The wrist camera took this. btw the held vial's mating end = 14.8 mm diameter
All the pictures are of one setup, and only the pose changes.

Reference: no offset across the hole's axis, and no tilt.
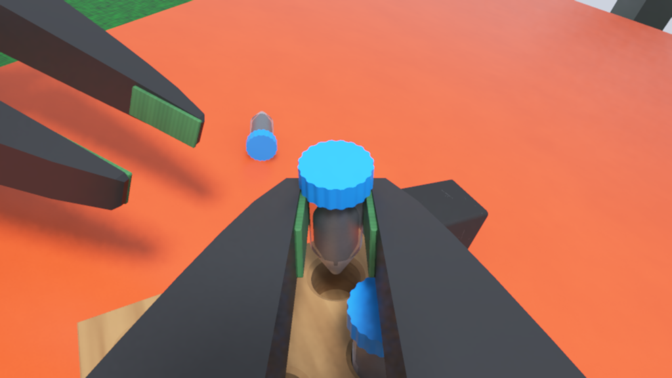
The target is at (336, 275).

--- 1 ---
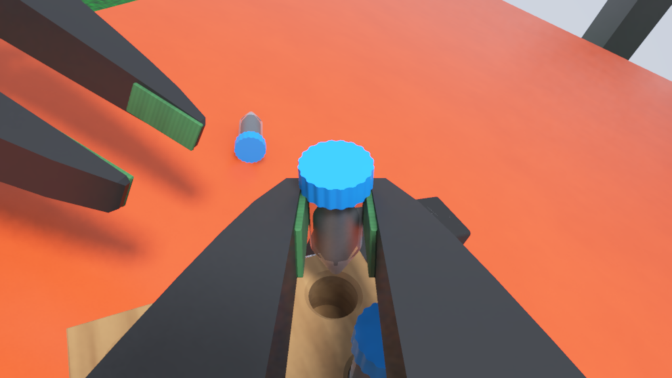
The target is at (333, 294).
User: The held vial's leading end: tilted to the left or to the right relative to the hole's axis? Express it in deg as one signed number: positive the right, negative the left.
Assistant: +6

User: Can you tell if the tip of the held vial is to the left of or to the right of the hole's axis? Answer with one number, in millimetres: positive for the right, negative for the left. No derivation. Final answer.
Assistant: -0.6

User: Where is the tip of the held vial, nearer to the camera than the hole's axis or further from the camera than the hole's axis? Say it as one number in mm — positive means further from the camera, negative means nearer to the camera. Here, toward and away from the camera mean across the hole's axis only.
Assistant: +3.5

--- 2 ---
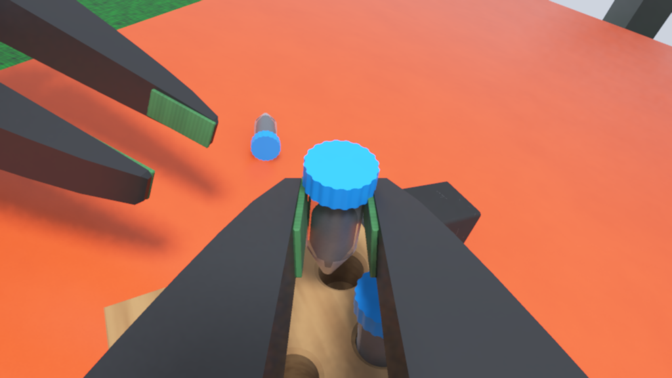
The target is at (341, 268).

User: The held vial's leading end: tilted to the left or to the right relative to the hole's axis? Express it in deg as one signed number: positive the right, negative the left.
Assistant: -4

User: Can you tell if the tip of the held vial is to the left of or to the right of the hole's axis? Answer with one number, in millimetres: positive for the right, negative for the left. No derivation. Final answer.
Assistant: -4.4

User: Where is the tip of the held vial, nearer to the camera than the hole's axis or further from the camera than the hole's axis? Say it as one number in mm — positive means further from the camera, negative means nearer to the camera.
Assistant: -9.6

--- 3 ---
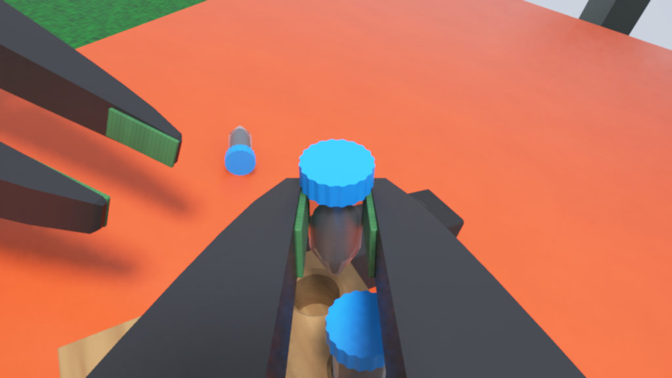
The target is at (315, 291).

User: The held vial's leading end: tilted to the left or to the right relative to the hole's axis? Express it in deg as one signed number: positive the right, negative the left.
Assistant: -1

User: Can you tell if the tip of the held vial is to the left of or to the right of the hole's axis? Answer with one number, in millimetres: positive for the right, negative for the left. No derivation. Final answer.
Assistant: +6.0

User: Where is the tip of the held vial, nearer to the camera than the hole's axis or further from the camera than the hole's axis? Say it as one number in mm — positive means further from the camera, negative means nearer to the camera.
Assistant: +0.3

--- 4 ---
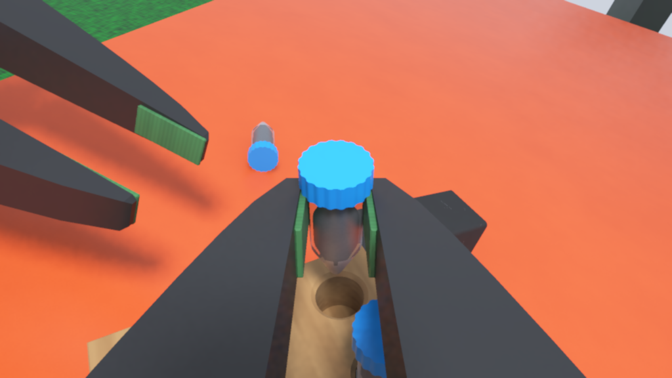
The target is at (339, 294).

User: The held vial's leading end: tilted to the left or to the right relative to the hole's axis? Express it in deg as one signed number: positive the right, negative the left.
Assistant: 0

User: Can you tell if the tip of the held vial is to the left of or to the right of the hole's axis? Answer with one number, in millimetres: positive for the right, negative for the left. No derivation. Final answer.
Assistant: -1.2

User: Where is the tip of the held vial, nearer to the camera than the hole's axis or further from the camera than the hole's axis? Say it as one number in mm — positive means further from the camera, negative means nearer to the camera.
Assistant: +2.0
